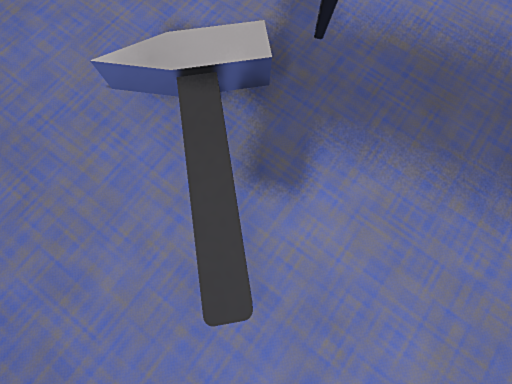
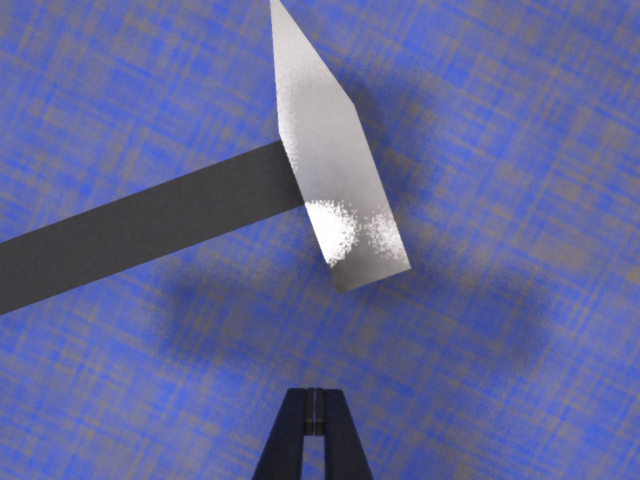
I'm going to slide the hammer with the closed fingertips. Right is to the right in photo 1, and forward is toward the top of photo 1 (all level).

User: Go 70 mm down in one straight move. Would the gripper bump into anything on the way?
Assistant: Yes.
